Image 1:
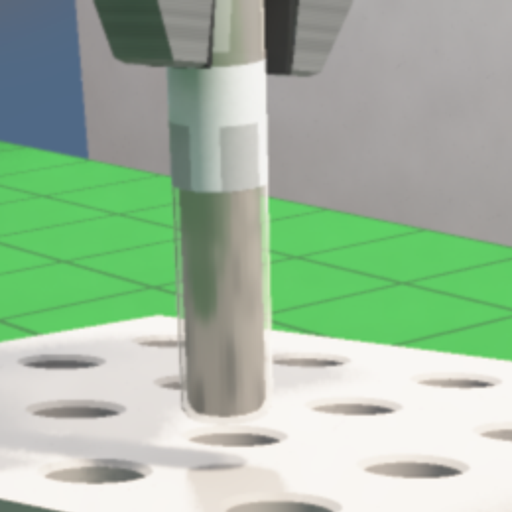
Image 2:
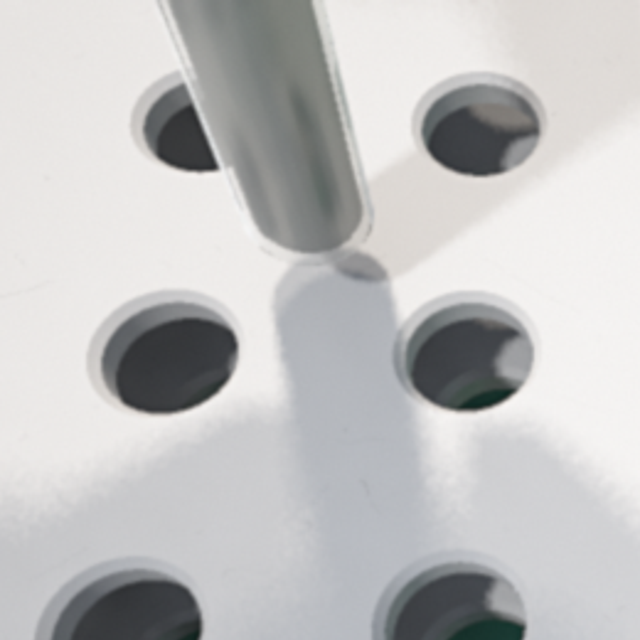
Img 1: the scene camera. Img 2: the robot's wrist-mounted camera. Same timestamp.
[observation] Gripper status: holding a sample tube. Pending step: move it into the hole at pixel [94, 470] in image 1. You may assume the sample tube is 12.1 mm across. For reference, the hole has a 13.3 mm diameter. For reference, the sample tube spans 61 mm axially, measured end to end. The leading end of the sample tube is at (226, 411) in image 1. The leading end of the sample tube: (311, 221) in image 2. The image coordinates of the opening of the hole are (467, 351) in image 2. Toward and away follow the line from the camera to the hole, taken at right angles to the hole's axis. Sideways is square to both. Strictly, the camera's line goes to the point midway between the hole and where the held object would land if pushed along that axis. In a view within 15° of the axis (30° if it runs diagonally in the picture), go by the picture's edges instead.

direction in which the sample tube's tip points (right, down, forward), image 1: [0.03, 0.93, 0.36]
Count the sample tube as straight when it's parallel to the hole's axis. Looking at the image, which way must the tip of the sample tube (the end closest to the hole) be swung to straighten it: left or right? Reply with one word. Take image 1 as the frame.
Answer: left
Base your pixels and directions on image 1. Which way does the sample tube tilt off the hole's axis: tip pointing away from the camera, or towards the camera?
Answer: away
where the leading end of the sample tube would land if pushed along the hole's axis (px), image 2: (334, 265)
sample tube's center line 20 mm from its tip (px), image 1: (222, 262)
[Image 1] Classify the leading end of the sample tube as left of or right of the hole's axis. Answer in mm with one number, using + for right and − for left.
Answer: 17.2
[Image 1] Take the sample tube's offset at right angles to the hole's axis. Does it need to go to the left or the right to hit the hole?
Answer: left
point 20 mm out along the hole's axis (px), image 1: (94, 317)
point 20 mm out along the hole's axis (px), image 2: (418, 224)
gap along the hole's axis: 7.1 mm
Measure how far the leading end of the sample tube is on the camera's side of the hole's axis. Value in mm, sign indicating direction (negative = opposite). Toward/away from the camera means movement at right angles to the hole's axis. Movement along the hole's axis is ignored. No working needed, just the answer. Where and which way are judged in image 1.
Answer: -4.3
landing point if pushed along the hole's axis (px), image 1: (226, 464)
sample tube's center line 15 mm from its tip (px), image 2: (273, 101)
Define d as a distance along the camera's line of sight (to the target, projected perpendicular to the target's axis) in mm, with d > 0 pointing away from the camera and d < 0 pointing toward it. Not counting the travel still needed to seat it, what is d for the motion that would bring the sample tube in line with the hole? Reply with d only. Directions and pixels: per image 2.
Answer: -15.4
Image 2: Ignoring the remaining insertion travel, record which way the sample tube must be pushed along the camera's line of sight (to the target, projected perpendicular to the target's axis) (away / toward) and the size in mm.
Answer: Toward, 15.4 mm
